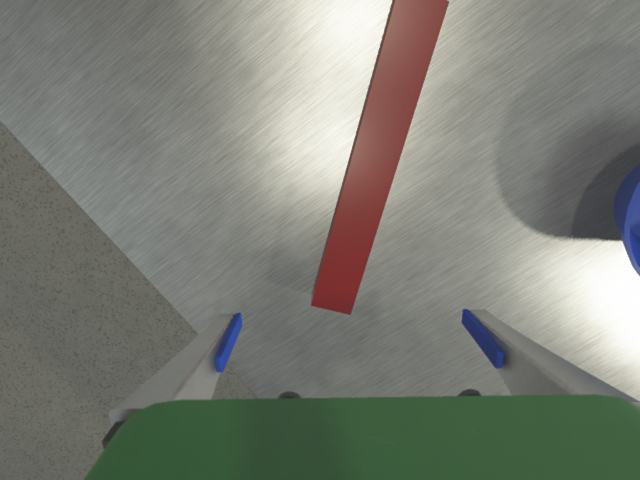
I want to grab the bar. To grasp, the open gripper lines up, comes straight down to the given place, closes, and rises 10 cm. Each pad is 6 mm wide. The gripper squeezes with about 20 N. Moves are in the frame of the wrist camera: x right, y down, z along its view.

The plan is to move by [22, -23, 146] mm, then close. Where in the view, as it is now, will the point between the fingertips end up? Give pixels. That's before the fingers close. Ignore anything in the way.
[362, 247]

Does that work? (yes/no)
yes

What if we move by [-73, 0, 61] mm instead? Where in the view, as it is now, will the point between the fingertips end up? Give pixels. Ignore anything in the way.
[209, 293]

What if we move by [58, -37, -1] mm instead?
[504, 220]
